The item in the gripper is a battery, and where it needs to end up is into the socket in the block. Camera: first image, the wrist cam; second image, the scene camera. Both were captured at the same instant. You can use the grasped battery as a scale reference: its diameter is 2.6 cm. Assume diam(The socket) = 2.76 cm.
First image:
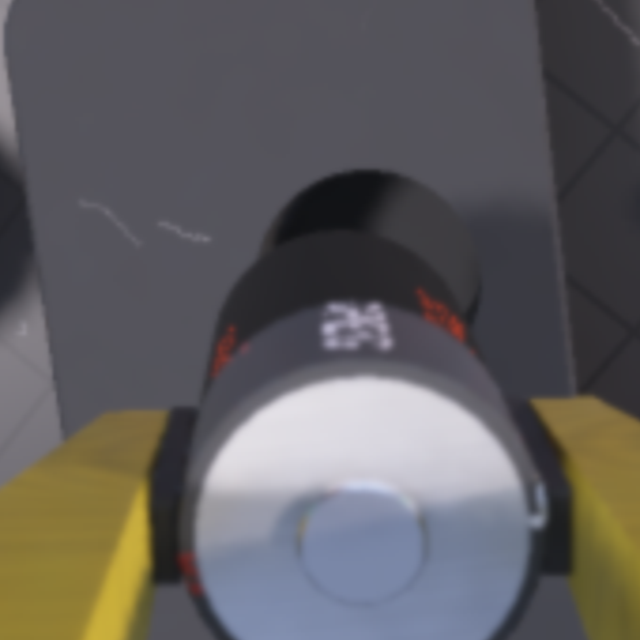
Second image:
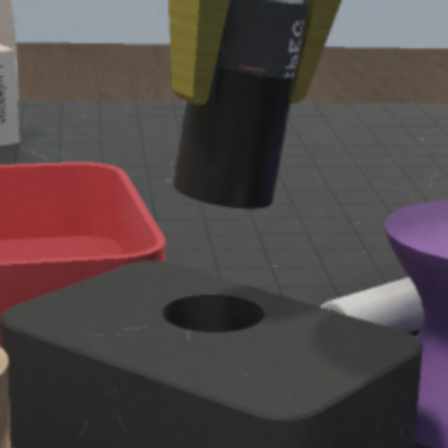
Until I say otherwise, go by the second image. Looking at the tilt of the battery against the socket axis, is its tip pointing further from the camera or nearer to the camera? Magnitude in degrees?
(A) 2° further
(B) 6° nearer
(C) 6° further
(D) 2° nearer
D
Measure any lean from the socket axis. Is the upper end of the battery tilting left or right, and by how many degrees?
Right, 9 degrees
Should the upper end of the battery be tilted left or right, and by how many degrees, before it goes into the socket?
Left, 9 degrees
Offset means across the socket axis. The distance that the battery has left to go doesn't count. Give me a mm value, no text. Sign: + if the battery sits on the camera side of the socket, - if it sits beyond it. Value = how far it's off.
2.0
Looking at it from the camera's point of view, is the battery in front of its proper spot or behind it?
front
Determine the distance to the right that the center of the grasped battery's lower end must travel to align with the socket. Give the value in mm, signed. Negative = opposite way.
-2.1
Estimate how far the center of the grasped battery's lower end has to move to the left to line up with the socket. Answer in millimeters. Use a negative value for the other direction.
2.1
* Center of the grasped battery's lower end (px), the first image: x=339, y=355
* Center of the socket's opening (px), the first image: x=366, y=282
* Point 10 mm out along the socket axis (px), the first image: x=359, y=294
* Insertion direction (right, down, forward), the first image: [0.16, -0.15, 0.98]
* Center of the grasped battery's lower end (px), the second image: x=222, y=194
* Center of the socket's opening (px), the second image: x=213, y=312
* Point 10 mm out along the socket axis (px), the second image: x=213, y=277
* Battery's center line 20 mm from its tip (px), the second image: x=235, y=116
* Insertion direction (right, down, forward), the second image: [-0.05, 0.89, 0.44]
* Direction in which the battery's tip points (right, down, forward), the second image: [-0.19, 0.90, 0.39]
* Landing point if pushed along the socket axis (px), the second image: x=221, y=315
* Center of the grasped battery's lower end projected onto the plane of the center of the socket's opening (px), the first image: x=367, y=306
